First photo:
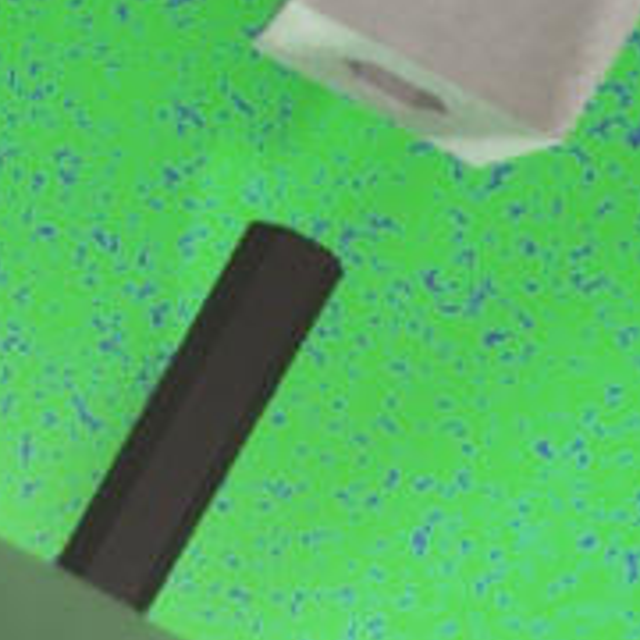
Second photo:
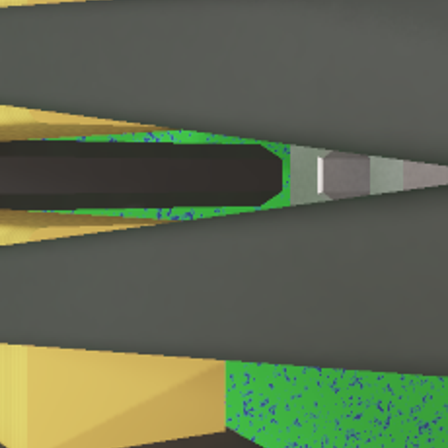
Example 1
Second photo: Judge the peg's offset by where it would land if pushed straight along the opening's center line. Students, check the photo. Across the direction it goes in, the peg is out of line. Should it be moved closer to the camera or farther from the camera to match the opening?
Closer
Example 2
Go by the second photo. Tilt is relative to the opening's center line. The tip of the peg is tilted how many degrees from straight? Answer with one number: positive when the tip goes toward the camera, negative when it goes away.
-6°
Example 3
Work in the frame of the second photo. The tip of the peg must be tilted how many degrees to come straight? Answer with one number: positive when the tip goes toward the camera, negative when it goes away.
+6°
